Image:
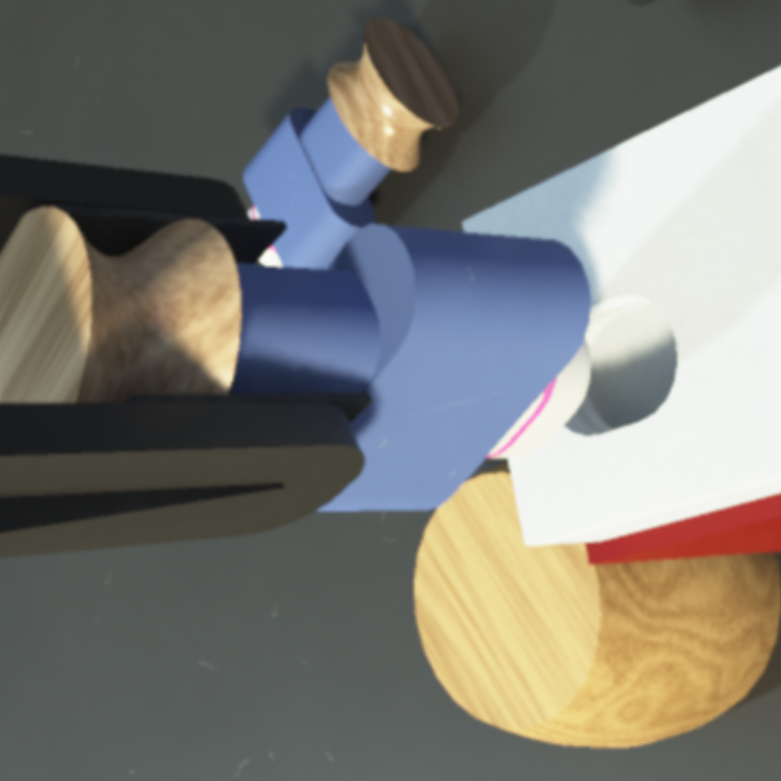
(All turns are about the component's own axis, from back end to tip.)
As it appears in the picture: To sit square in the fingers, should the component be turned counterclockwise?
no
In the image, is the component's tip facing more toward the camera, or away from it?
away
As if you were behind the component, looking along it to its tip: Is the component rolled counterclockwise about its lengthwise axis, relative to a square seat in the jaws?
yes
